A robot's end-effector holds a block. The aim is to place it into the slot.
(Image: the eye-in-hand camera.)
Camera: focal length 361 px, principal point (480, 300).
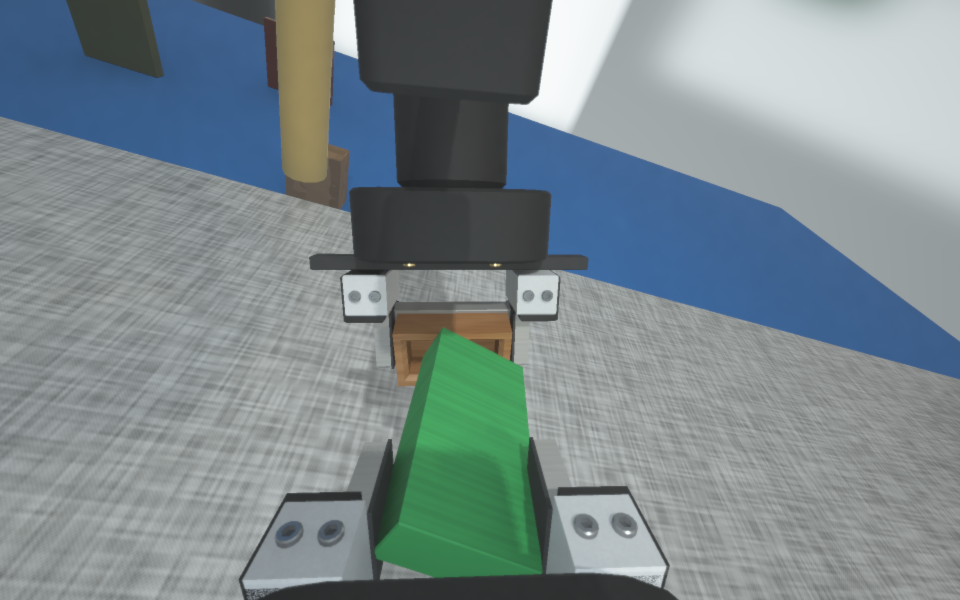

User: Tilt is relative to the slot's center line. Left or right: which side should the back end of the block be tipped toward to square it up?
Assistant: Right

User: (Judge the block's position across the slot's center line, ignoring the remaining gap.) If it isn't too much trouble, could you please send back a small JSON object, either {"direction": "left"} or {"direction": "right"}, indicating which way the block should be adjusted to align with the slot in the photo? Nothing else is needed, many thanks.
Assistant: {"direction": "left"}

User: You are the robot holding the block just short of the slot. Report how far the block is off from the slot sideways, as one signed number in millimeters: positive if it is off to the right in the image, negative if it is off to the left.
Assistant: +8.7 mm

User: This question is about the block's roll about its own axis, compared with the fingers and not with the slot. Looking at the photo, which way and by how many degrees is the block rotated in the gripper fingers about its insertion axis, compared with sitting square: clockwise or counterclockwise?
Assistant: clockwise, 29°

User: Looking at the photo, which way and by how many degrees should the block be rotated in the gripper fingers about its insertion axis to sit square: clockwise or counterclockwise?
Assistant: counterclockwise, 29°

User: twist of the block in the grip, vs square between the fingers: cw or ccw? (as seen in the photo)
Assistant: cw

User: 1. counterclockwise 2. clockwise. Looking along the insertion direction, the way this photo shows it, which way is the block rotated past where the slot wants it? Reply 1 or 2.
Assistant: 2

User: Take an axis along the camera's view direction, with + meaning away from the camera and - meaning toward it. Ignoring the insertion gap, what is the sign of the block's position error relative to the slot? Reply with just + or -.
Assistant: -

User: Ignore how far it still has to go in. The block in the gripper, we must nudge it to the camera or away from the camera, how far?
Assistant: Away from the camera, 2.7 mm.

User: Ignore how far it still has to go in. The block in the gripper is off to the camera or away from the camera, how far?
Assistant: To the camera, 2.7 mm.
